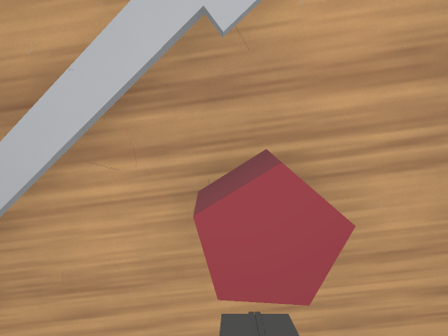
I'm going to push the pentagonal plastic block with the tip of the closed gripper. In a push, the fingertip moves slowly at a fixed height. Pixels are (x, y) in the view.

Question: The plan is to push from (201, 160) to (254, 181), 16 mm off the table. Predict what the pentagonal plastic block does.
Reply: It slides, and turns clockwise by about 25° (seen from above).

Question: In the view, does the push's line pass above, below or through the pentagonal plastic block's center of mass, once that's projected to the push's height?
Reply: Above it

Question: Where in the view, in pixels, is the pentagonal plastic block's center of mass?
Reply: (264, 228)

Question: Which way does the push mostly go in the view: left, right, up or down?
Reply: right
